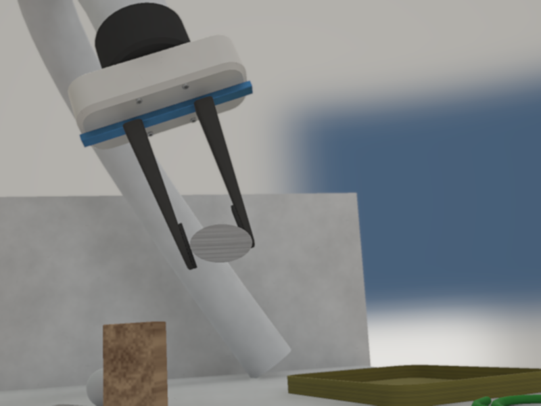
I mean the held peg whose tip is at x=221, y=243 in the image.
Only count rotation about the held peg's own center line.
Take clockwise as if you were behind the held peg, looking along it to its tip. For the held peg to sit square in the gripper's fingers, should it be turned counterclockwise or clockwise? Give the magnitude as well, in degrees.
Clockwise, 17 degrees

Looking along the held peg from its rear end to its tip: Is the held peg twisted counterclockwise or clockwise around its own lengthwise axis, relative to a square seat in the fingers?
Counterclockwise

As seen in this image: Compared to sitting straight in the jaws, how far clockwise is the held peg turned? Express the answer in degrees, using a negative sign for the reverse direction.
17
